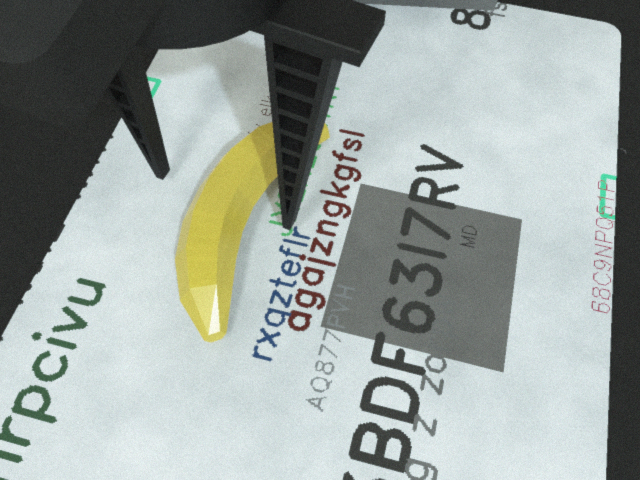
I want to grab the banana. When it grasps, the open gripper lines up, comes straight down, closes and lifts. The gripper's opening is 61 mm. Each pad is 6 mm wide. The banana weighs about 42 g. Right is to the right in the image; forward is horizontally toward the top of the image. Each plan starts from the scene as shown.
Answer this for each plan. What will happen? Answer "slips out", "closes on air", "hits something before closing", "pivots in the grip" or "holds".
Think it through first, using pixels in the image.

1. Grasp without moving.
Open fingertips: [166, 175] and [285, 222]
Their height above the table: 7 mm
Way in: clear.
The fingers overlap it by 16 mm from their tips.
Width at the pads: 26 mm
Once gripped, the pads press on it head-on.
Weight: about 42 g
Center of mass: [237, 201], 5 mm horizontally from the middle of where it's gripped
The pads can hold that.
Answer: holds

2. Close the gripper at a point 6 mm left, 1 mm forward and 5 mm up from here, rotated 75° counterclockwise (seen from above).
Open fingertips: [161, 233] and [256, 147]
Their height above the table: 12 mm
Way in: a finger hits the banana at [257, 136].
Answer: hits something before closing

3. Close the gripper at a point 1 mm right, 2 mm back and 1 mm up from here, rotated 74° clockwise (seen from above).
Open fingertips: [211, 259] and [239, 148]
Their height above the table: 8 mm
Way in: a finger hits the banana at [199, 242].
Answer: hits something before closing

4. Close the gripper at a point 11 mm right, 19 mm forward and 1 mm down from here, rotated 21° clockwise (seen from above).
Open fingertips: [208, 129] and [295, 204]
Their height above the table: 6 mm
Way in: clear.
The fingers overlap it by 17 mm from their tips.
Width at the pads: 27 mm
Once gripped, the pads press on it about 10° from head-on.
Weight: about 42 g
Center of mass: [237, 201], 22 mm horizontally from the middle of where it's gripped
The pads can hold that.
Answer: holds

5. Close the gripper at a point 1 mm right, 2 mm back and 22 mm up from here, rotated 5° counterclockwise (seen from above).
Open fingertips: [156, 153] and [289, 192]
Their height above the table: 29 mm
Way in: clear.
Between the pads: nothing. They close 6 mm short of it.
Answer: closes on air

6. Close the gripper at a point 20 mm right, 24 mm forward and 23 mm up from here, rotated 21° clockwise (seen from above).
Open fingertips: [223, 87] and [317, 164]
Their height above the table: 30 mm
Way in: clear.
Between the pads: nothing. They close 8 mm short of it.
Answer: closes on air
